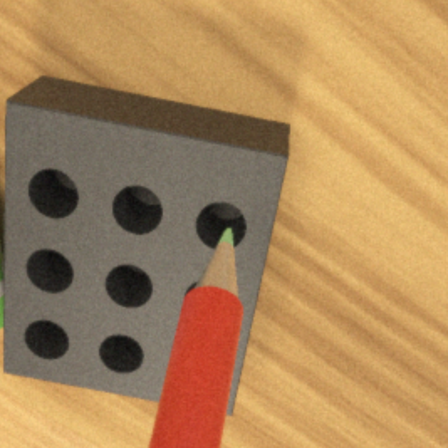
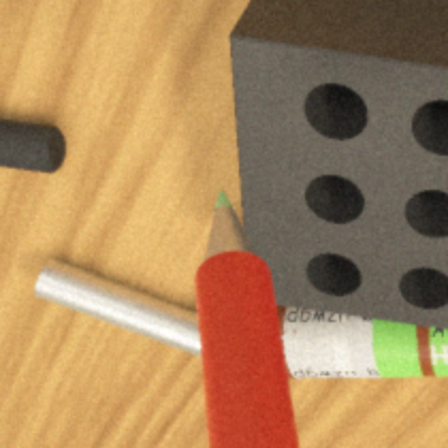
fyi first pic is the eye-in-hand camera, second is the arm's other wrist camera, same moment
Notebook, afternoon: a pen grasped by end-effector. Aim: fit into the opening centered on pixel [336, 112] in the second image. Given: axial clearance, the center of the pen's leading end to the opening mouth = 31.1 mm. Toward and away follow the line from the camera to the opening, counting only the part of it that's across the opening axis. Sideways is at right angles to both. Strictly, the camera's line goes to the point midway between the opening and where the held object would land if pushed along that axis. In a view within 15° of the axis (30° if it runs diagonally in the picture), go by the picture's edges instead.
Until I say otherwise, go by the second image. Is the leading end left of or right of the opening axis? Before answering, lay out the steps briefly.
Leading end at [222, 193], opening at [336, 112]
Gap along the axis ≈ 31.1 mm
Pushed straight in, it lands at [271, 91]
Its miss has a component of 67.5 px left
Scale that way ≈ 5.75 px/mm
Offset = 67.5 / 5.75 = 11.7 mm
Answer: left
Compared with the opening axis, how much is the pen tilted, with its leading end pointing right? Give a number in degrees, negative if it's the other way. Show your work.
Leading end at [222, 193]
30 mm back along its center line: [239, 328]
If it were straight, that would be at [158, 325]
The difference has a component of 75.9 px right
At about 7.75 px/mm, that's 75.9 / 7.75 = 9.8 mm
Its rear end leans asin(9.8 / 30) = 19° that way, so its leading end points left
Answer: -19
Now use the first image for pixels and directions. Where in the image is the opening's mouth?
[220, 226]
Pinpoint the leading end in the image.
[228, 230]
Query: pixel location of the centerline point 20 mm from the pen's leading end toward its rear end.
[213, 307]
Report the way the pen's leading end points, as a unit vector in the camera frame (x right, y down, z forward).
[0.14, -0.79, 0.59]
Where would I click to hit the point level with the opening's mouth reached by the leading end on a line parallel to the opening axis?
[239, 179]
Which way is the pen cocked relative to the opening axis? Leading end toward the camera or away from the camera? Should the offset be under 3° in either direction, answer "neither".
toward
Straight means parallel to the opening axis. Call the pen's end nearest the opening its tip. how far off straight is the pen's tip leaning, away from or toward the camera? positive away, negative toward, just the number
-20°
